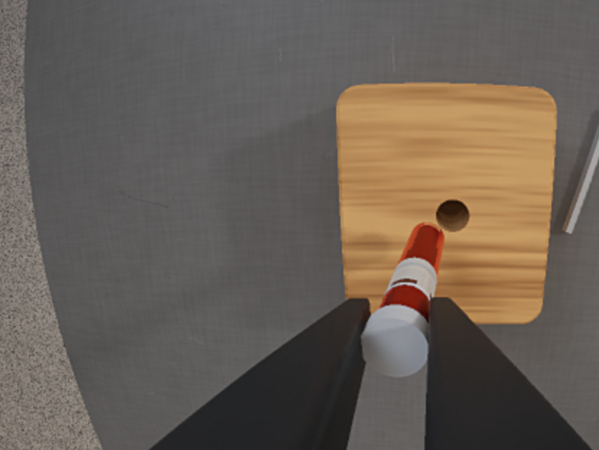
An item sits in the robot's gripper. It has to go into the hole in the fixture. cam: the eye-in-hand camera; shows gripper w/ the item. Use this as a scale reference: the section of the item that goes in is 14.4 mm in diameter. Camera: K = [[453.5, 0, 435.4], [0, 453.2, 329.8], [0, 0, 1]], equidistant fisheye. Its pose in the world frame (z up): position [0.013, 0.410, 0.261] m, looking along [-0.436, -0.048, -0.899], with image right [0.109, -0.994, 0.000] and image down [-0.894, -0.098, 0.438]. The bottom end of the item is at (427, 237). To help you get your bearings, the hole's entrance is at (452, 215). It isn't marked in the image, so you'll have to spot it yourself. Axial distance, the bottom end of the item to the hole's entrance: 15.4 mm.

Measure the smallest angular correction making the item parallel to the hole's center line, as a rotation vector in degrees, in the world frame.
[4, 4, 0]
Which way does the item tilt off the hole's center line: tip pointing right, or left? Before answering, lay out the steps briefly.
Tip at (427, 237)
50 mm back along its center line: (412, 286)
If it were straight, that would be at (424, 276)
The difference has a component of 12.5 px left
At about 3.15 px/mm, that's 12.5 / 3.15 = 4.0 mm
Its back end leans asin(4.0 / 50) = 5° that way, so its tip points right
Final answer: Right
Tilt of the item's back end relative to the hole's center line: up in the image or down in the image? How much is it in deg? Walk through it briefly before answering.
Tip at (427, 237)
50 mm back along its center line: (412, 286)
If it were straight, that would be at (424, 276)
The difference has a component of 10.2 px down in the image
At about 2.96 px/mm, that's 10.2 / 2.96 = 3.4 mm
Its back end leans asin(3.4 / 50) = 4° that way, so its tip points up in the image
Final answer: Down, 4°
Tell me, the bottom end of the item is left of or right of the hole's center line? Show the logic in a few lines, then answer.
Tip at (427, 237), hole at (452, 215)
Gap along the axis ≈ 15.4 mm
Pushed straight in, it lands at (428, 229)
Its miss has a component of 24.4 px left
Scale that way ≈ 2.23 px/mm
Offset = 24.4 / 2.23 = 10.9 mm
Final answer: Left
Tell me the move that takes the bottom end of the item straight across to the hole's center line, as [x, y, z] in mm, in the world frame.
[7.4, -10.2, 0.0]
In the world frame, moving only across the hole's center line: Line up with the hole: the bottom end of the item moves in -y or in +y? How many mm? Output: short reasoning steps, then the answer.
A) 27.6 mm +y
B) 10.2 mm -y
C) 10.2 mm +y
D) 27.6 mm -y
Move right ≈ 11.0 mm, along [0.11, -0.99, 0.00]
Move down in the image ≈ -6.2 mm, along [-0.99, -0.11, 0.00]
y: 11.0 × -0.99 + -6.2 × -0.11 = -10.2 mm
Final answer: B
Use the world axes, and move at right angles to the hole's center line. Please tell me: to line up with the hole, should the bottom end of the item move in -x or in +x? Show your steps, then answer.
Move right ≈ 11.0 mm, along [0.11, -0.99, 0.00]
Move down in the image ≈ -6.2 mm, along [-0.99, -0.11, 0.00]
x: 11.0 × 0.11 + -6.2 × -0.99 = 7.3 mm
Final answer: +x
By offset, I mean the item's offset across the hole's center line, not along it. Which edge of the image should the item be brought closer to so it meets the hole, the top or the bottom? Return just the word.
top
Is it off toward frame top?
No
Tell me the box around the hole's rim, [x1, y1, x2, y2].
[435, 199, 469, 232]
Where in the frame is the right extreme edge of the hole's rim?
(469, 216)
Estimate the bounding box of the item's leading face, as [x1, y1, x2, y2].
[412, 223, 442, 252]
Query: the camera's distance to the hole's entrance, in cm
20.5 cm
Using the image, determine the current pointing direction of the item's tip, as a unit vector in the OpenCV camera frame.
[0.08, -0.50, 0.86]
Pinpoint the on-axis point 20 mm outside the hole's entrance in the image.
(454, 225)
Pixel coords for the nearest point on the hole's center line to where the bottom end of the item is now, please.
(453, 223)
